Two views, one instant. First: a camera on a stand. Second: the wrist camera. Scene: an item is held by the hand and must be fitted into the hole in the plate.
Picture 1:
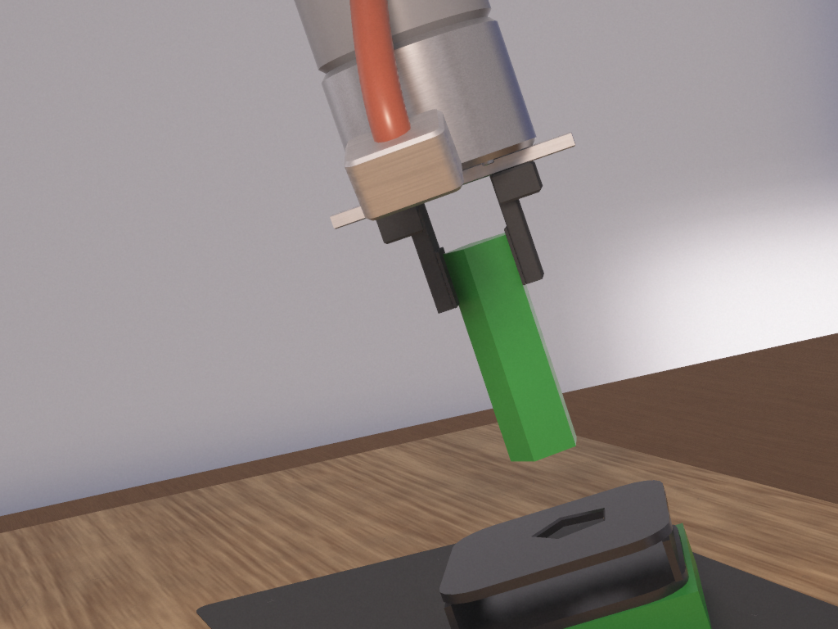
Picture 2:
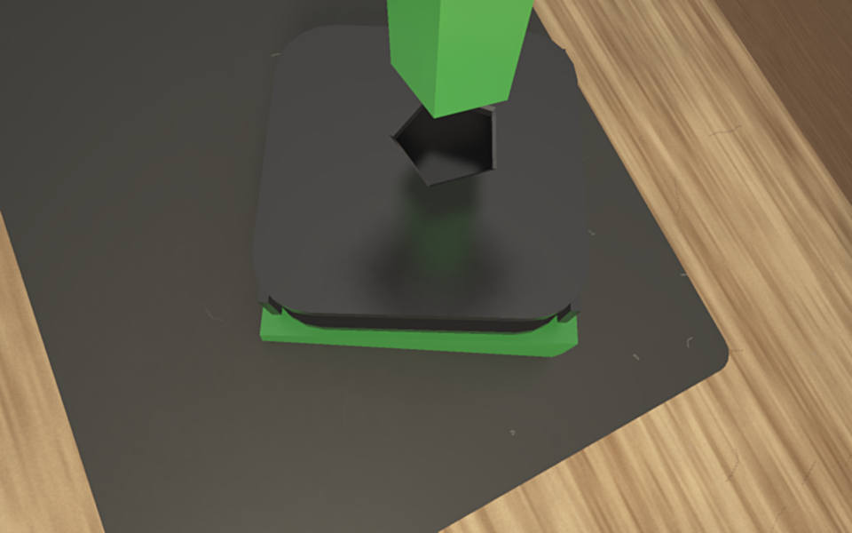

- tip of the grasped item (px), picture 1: (546, 450)
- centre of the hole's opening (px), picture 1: (571, 524)
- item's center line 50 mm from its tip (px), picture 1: (509, 337)
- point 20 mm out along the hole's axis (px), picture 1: (556, 479)
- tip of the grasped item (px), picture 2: (455, 65)
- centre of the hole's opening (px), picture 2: (448, 136)
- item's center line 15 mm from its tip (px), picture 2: (459, 22)
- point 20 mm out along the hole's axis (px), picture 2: (452, 97)
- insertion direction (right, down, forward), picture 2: [-0.01, 0.30, 0.95]
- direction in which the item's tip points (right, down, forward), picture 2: [-0.02, 0.30, 0.95]
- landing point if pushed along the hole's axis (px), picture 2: (448, 135)
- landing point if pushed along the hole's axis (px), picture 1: (571, 523)
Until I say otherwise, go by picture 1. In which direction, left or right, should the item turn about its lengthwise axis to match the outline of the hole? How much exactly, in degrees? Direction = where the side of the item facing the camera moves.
0.0°
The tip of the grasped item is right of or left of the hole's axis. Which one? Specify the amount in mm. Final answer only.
right, 0.1 mm
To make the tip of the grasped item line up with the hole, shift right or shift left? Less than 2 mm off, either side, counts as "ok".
ok
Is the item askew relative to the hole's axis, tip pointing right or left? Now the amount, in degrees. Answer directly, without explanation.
left, 0.3°
